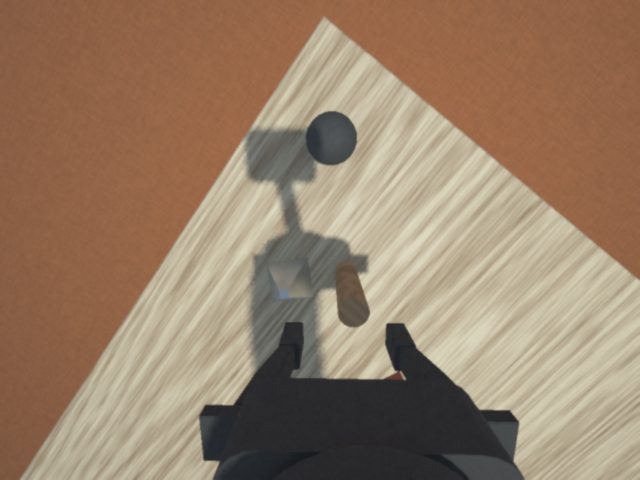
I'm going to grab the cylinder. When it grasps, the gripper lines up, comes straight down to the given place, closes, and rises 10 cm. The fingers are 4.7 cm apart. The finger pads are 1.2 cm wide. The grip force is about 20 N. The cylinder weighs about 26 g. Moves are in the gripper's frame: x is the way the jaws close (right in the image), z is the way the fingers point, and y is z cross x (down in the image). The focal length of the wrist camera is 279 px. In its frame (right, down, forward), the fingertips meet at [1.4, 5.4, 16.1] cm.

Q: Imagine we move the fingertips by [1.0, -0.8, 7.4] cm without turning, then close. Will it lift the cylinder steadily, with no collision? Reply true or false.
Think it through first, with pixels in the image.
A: Open fingertips: [323, 278] and [380, 278]
Their height above the table: 6.7 cm
Way in: clear.
The fingers overlap it by 3.1 cm from their tips.
They only catch its edge, so the first finger pushes it aside.
Answer: false

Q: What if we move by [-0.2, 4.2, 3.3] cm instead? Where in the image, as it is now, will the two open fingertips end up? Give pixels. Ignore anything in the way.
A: [306, 363] and [371, 364]

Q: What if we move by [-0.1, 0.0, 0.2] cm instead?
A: [301, 331] and [381, 332]

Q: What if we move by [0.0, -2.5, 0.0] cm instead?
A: [303, 292] and [387, 293]

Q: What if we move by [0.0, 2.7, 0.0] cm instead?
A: [304, 374] and [383, 375]

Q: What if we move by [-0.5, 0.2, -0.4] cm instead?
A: [293, 340] and [376, 341]

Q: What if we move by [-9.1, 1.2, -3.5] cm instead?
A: [106, 393] and [203, 394]

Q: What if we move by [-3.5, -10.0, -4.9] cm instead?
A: [183, 139] and [320, 137]
